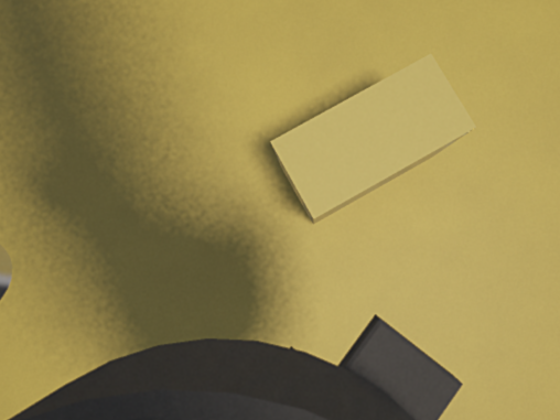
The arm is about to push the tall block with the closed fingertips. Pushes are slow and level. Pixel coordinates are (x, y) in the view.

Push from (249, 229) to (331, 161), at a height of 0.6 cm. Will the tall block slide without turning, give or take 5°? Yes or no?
No
